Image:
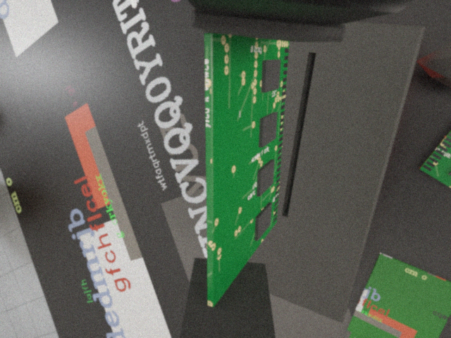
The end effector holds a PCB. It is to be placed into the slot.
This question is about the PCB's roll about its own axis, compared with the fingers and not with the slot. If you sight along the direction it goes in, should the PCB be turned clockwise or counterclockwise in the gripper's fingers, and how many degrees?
Clockwise, 4 degrees
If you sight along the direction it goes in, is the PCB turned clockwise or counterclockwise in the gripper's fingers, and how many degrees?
Counterclockwise, 4 degrees
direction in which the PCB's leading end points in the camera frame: [0.44, -0.29, 0.85]
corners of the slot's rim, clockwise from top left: (308, 52), (316, 53), (287, 217), (281, 215)
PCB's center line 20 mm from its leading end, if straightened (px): (257, 154)
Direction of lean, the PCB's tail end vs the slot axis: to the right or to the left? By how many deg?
0°
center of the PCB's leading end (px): (280, 139)
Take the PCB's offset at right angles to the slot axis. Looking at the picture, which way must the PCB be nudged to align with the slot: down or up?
Down
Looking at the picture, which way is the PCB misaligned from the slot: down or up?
Up
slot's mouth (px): (297, 141)
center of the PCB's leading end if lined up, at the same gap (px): (286, 150)
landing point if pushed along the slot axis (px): (291, 131)
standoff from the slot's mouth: 12.6 mm
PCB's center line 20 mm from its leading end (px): (256, 156)
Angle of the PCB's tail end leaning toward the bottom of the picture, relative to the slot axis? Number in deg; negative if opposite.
+1
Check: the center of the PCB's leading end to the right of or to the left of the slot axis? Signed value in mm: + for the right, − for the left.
-2.3
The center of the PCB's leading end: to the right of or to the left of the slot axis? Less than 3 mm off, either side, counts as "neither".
neither
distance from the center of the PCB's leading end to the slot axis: 4.1 mm
